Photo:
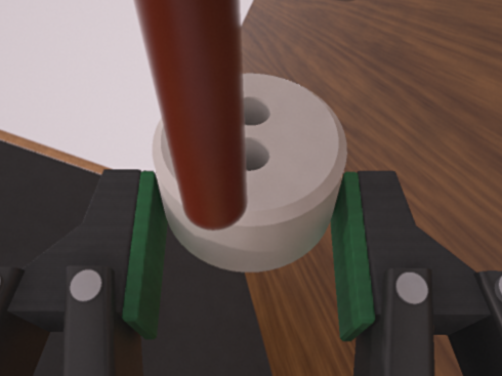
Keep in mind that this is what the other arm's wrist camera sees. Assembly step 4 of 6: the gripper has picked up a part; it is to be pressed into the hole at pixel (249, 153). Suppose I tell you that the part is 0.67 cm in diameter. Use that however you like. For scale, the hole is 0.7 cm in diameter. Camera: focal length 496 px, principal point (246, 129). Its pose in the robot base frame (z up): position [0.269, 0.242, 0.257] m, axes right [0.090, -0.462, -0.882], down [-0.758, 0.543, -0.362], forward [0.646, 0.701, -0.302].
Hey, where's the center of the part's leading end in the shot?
(215, 201)

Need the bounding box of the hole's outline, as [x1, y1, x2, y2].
[227, 137, 270, 170]

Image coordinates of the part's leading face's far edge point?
(215, 174)

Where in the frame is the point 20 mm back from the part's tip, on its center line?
(195, 59)

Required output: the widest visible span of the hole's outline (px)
42 px

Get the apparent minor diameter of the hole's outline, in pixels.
33 px

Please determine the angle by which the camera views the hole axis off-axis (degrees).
37.6 deg

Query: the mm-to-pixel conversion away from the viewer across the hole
4.8

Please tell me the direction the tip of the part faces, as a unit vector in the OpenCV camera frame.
[0.02, 0.63, 0.78]

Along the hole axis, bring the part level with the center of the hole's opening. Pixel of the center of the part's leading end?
(221, 281)

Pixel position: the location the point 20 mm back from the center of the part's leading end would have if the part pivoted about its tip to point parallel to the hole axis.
(203, 55)

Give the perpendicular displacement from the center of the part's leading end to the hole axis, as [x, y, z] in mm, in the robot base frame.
[22.2, -0.8, -1.6]

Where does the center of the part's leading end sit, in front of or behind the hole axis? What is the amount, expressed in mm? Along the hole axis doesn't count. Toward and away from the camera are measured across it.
In front, 21.8 mm

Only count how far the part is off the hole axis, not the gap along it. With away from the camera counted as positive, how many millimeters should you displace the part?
21.8 mm

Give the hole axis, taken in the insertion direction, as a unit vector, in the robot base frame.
[0.00, 0.89, -0.46]

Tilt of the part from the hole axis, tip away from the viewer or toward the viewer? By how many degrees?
Away, 1.3 deg

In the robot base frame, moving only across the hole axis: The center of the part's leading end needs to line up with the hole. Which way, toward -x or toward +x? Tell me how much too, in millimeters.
+x, 22.2 mm

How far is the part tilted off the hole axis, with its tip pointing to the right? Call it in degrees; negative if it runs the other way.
1.6

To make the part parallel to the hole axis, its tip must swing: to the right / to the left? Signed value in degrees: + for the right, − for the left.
-1.6
